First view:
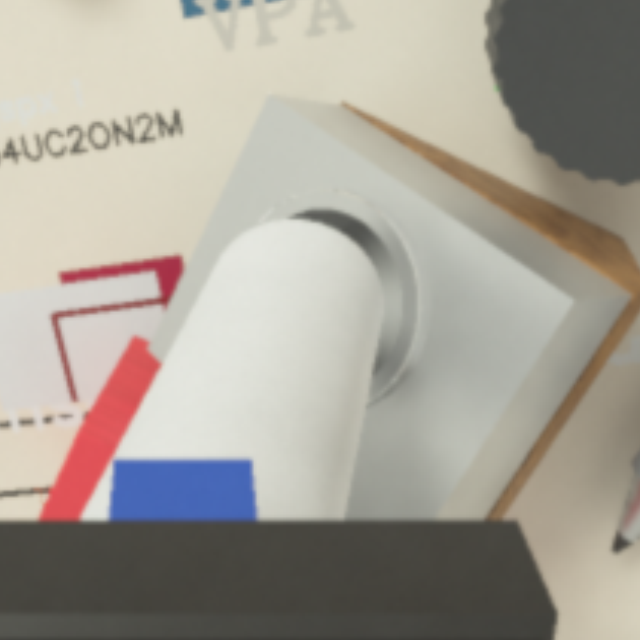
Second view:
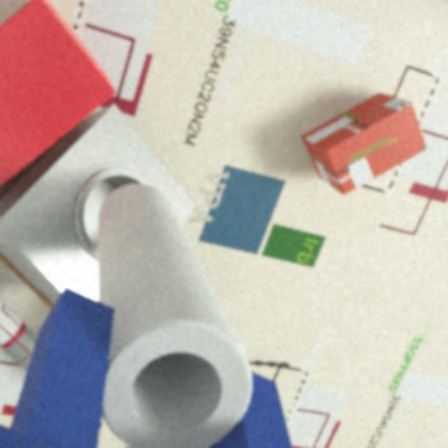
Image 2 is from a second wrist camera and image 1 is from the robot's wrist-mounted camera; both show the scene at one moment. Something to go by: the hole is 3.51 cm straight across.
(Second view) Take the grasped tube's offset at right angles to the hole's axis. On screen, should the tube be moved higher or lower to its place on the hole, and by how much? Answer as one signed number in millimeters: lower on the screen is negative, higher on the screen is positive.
+2 mm
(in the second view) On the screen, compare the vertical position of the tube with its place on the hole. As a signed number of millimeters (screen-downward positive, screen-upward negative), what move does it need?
-2 mm
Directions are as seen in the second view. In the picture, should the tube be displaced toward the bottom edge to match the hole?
No
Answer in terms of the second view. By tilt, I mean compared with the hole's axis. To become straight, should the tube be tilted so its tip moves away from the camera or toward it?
It should be tilted so its tip moves toward the camera.
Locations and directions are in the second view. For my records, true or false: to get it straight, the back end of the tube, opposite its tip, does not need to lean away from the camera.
False
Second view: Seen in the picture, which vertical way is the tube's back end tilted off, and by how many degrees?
Down, 17°
